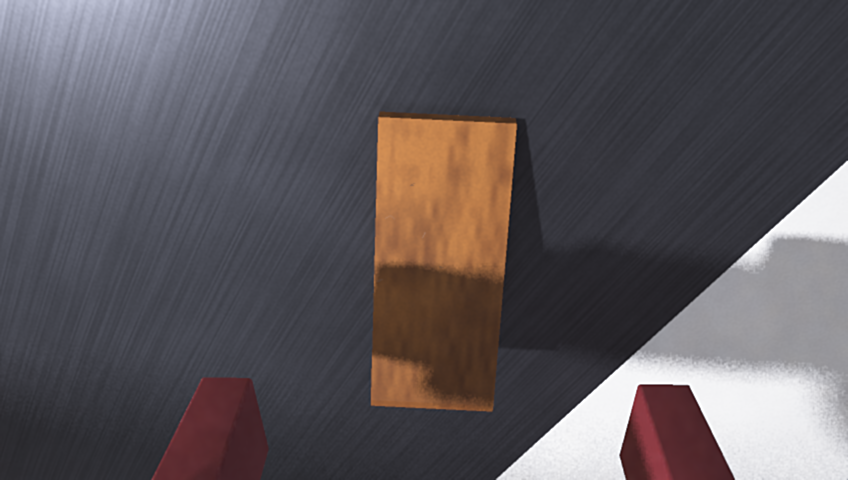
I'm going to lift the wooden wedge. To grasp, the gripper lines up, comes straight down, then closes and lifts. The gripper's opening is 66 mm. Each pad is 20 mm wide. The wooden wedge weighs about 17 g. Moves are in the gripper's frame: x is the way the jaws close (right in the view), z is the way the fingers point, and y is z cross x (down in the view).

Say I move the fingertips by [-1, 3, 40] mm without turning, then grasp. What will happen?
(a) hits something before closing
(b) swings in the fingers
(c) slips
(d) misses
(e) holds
e
